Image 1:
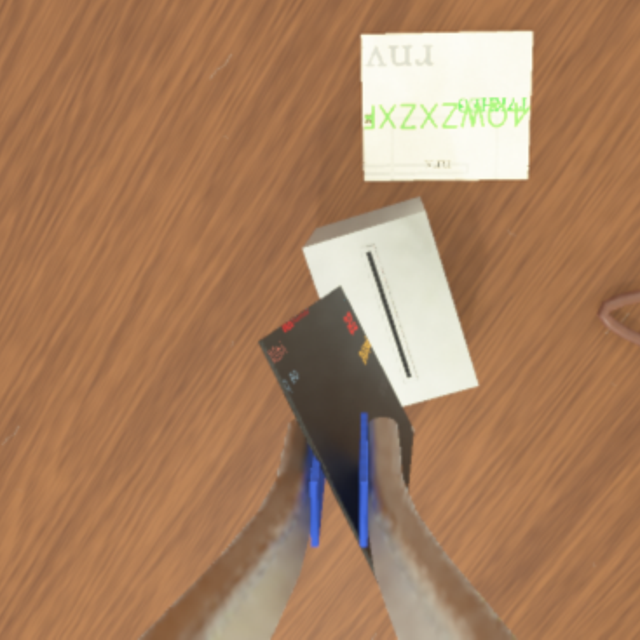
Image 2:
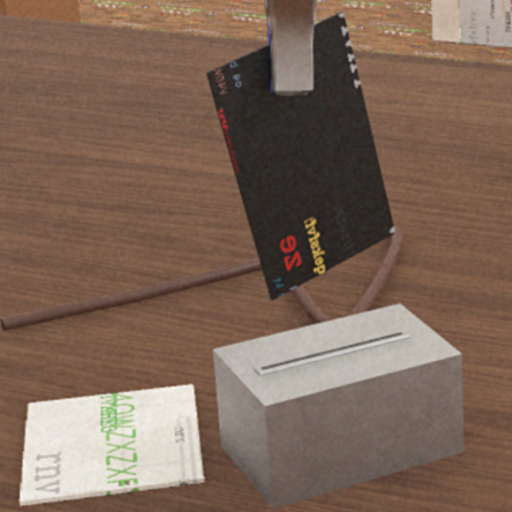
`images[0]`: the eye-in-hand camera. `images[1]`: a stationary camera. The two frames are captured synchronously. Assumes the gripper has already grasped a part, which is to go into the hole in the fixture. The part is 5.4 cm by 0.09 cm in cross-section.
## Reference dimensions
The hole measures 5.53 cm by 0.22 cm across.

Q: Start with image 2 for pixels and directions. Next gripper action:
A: Tilt the part's back end 10° right and 6° away from the camera, pivoting on its tip. Roll it 10° clockwise, as seen from its back end. Shift the part 2.1 mm left and 4.2 mm away from the camera. Then push it straight in.

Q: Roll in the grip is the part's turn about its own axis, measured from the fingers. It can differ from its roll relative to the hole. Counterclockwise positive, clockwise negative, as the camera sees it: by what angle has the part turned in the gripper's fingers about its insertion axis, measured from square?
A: 28°
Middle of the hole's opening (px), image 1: x=389, y=316
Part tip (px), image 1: x=376, y=357
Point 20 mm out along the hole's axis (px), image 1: x=389, y=335
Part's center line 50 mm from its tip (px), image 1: x=354, y=407
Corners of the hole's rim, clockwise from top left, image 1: x=365, y=252, x=371, y=251, x=412, y=376, x=407, y=378
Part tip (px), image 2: x=334, y=266
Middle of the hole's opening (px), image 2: x=333, y=350
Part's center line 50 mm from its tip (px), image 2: x=301, y=139
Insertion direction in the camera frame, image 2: [0.01, 0.93, 0.37]
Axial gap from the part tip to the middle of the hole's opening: 34.9 mm
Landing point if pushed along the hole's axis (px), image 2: x=339, y=355
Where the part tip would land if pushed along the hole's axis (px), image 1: x=378, y=320

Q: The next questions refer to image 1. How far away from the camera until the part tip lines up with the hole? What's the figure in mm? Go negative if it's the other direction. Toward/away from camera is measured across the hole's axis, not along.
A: -1.8

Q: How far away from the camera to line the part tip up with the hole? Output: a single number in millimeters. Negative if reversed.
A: -1.8

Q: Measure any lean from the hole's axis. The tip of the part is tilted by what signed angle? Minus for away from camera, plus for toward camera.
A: -10°

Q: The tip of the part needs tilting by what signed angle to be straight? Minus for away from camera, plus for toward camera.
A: +10°
